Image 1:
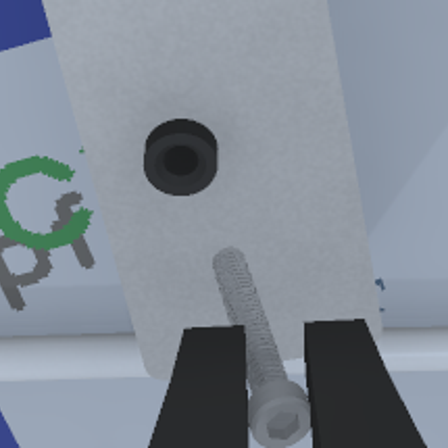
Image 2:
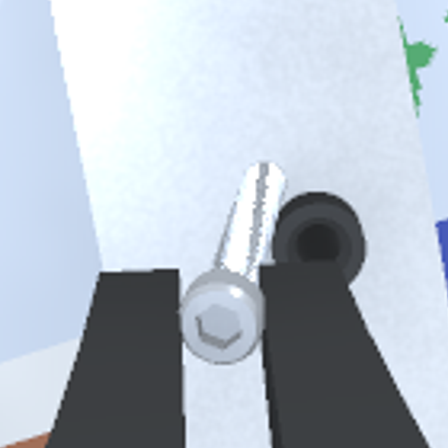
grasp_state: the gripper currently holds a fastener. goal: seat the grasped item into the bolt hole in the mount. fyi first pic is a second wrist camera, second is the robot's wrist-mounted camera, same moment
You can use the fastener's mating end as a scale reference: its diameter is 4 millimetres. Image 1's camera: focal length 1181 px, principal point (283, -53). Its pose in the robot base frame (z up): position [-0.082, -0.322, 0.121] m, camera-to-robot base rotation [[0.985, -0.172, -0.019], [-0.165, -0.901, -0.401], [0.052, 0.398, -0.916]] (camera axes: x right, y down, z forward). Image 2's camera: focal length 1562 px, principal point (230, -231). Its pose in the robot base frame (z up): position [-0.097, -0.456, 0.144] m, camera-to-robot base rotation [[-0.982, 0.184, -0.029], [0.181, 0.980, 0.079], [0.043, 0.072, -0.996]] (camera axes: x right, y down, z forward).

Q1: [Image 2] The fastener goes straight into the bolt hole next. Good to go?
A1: Not yet. Tilt the fastener's rear end 11.1° right, pivoting on its leading end. Move the fastener 3.4 mm right and 9.9 mm away from the camera. Then slide it straight in.
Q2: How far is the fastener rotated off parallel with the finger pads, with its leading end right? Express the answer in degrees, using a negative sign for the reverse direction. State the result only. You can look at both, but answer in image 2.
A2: 10.7
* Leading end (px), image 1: (228, 260)
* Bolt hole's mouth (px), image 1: (180, 165)
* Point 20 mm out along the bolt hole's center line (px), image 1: (175, 274)
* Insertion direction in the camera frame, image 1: [-0.05, -0.40, 0.92]
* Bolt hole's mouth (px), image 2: (319, 249)
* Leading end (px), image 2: (264, 181)
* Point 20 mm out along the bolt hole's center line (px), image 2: (344, 343)
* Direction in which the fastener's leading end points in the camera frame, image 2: [0.14, -0.12, 0.98]
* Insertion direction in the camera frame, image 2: [-0.04, -0.07, 1.00]
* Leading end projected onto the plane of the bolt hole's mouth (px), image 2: (260, 157)
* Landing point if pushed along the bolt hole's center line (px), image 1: (227, 225)
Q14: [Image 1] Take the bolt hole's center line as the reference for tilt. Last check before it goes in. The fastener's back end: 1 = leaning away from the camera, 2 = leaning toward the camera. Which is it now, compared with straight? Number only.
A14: 2
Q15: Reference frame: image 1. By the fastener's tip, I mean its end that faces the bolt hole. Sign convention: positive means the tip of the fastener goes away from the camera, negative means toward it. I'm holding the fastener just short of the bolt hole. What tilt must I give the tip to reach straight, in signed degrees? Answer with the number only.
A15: -3.3
